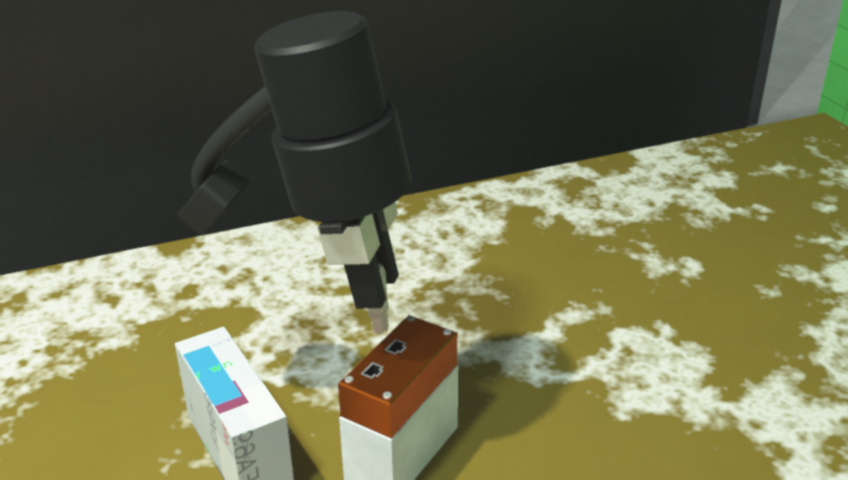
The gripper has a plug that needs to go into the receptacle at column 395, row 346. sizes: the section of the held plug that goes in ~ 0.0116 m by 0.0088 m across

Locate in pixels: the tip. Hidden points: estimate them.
[380, 328]
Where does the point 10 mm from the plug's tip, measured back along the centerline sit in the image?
[379, 317]
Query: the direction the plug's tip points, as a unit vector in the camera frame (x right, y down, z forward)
[0.06, 0.81, 0.58]
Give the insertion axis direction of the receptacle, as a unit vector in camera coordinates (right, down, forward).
[0.01, 0.84, 0.54]
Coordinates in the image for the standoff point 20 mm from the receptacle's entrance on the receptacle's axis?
[394, 324]
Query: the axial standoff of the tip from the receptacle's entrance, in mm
10.9
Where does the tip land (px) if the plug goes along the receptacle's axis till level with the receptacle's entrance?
[381, 340]
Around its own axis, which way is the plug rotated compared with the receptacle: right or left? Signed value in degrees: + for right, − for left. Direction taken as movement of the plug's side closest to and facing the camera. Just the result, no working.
16
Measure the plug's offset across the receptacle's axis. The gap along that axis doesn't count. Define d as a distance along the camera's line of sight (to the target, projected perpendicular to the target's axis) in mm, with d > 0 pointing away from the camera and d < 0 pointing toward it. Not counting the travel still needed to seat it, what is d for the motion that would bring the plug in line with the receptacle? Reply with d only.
-7.6
